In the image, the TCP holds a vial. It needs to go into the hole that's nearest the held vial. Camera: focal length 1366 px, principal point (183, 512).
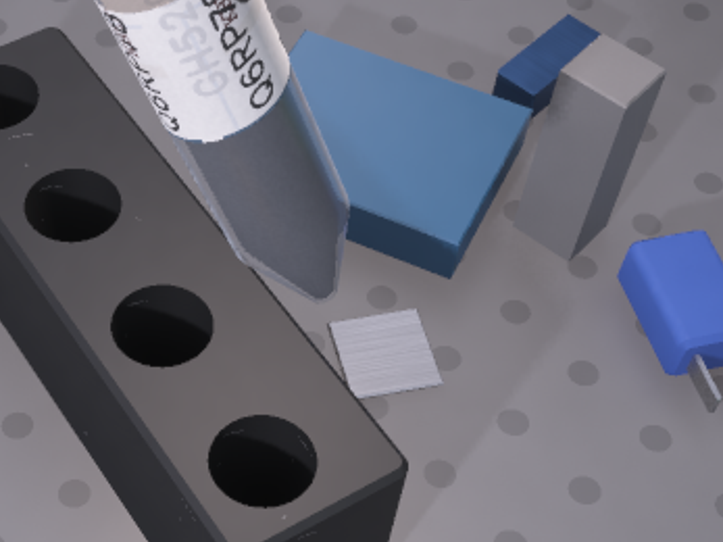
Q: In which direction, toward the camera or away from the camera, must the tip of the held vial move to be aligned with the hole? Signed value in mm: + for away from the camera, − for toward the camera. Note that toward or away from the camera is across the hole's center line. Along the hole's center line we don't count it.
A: -11.7

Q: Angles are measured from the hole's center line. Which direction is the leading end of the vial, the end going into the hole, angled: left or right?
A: right

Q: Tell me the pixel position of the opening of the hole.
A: (262, 460)

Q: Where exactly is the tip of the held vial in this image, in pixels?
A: (323, 291)

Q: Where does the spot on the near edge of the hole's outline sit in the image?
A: (256, 507)

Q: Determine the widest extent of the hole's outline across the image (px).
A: 110 px

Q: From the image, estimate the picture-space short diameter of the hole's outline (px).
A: 92 px

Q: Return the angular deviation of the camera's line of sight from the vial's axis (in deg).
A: 44°

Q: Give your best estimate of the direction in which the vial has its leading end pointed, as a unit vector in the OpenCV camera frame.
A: [0.38, 0.50, 0.78]

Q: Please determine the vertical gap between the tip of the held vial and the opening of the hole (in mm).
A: 44.6 mm

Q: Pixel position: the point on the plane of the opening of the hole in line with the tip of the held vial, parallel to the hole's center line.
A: (306, 420)
